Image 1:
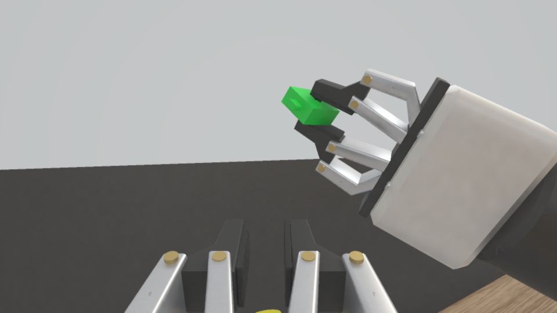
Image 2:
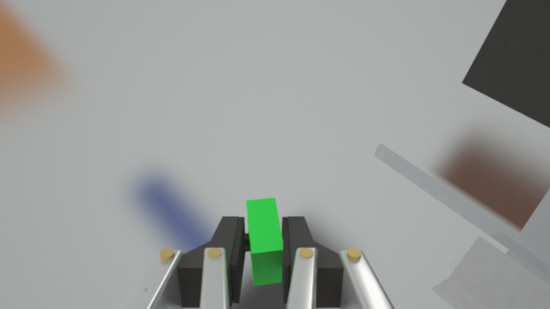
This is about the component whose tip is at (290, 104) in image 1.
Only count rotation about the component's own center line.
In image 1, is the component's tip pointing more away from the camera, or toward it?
Toward
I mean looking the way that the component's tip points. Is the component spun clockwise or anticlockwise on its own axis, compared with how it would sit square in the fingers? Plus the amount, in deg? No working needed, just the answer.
Anticlockwise, 8 degrees
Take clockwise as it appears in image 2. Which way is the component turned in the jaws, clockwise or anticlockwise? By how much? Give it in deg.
Anticlockwise, 8 degrees
